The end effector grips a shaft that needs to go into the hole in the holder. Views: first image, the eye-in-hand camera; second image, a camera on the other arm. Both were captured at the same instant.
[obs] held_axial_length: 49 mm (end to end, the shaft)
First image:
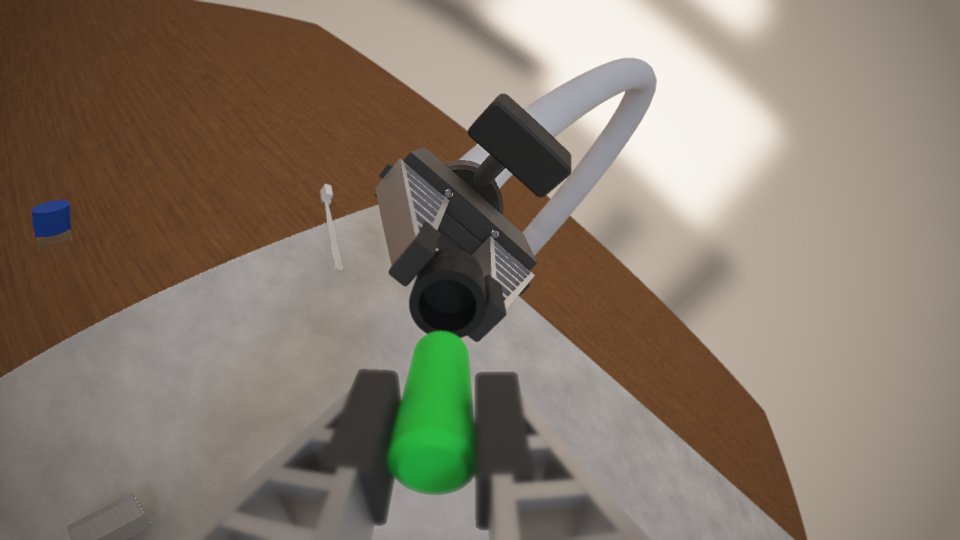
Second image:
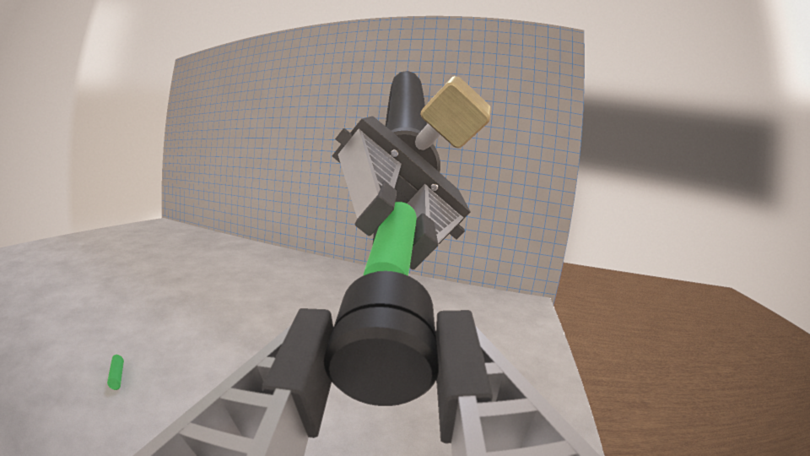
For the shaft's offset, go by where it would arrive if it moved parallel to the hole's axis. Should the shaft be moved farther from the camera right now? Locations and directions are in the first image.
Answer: No
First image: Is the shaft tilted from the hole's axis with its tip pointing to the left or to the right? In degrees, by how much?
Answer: left, 1°
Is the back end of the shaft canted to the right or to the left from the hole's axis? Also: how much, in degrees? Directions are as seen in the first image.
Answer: right, 1°
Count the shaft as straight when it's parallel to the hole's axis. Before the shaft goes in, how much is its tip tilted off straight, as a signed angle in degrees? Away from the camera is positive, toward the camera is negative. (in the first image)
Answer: +10°
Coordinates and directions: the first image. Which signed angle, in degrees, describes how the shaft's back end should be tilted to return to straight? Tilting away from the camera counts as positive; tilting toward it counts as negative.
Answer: +10°
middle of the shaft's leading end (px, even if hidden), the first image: (441,354)
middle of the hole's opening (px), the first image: (447,306)
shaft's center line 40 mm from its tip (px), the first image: (434,440)
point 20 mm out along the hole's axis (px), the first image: (443,339)
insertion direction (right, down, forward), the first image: [-0.01, -0.36, 0.93]
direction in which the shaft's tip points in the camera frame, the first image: [-0.06, -0.20, 0.98]
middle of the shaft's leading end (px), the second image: (384,283)
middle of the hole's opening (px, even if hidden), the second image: (387,310)
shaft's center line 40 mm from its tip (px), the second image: (397,224)
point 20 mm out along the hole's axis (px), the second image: (391,274)
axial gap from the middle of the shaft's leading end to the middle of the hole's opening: 20.4 mm
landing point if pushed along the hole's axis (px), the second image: (378,321)
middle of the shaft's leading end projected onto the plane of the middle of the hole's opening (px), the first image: (445,319)
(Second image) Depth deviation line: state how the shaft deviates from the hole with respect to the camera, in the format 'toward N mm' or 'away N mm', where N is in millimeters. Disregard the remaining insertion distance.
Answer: away 4.2 mm
